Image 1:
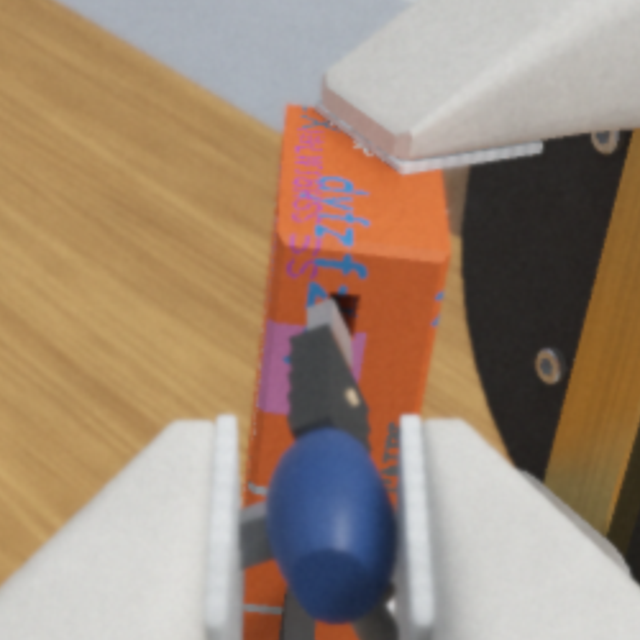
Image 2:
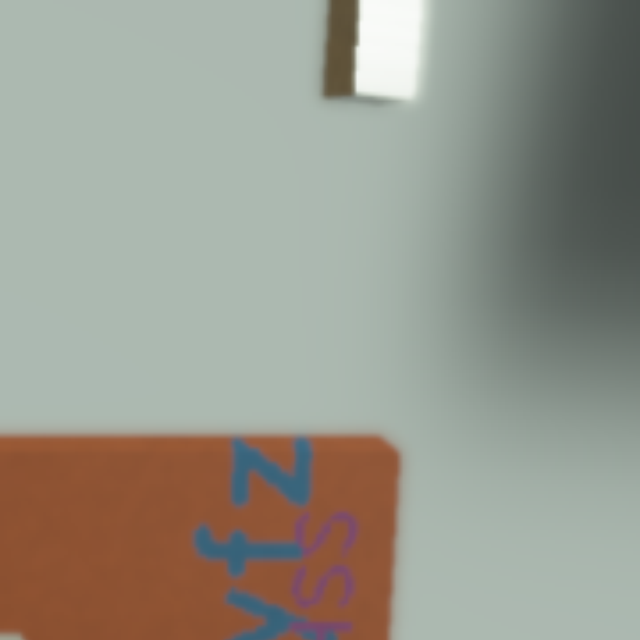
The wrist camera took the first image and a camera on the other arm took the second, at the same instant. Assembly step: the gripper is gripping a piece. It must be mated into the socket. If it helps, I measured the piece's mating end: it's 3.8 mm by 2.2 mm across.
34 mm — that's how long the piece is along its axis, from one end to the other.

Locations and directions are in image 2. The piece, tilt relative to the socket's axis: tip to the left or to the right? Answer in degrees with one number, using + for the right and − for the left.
-1
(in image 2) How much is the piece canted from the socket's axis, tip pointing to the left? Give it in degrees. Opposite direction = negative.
1
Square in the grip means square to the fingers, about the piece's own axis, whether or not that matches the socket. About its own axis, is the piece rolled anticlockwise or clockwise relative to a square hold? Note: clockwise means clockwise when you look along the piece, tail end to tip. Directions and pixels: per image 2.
Anticlockwise
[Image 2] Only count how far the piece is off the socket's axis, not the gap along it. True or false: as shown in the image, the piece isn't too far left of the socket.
True
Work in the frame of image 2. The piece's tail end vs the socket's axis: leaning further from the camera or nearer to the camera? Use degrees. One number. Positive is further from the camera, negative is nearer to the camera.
0
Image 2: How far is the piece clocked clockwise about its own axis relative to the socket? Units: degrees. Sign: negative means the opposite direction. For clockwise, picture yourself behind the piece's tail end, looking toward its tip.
-30
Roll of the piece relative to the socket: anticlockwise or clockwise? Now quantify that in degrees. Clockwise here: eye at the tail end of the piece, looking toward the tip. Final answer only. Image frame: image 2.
Anticlockwise, 30 deg
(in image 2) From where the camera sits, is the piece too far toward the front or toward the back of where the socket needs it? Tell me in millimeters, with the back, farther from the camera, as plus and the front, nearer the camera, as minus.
+3.8 mm
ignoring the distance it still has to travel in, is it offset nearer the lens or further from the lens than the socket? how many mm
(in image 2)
further from the lens, 3.8 mm
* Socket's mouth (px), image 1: (341, 316)
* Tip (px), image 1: (328, 322)
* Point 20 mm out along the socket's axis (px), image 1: (341, 438)
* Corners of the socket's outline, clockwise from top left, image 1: (329, 293), (358, 296), (352, 338), (323, 334)
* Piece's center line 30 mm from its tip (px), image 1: (332, 547)
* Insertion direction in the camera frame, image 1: [0.01, -0.61, 0.80]
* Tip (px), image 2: (367, 100)
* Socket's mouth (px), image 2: (196, 435)
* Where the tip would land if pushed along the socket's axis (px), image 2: (349, 435)
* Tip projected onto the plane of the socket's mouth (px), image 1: (329, 235)
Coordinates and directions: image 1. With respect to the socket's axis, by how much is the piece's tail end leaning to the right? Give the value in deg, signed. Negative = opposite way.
1
